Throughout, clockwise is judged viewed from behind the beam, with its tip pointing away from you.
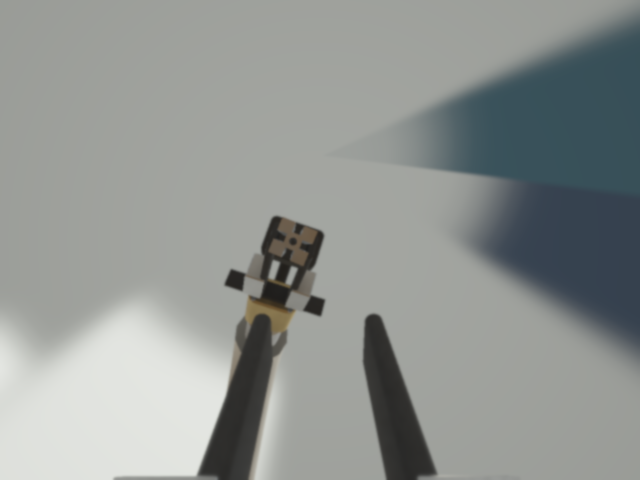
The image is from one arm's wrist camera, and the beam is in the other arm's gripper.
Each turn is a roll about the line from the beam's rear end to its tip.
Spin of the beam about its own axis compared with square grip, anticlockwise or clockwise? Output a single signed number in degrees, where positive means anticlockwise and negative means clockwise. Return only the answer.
4
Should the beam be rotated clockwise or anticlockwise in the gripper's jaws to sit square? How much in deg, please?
4° clockwise
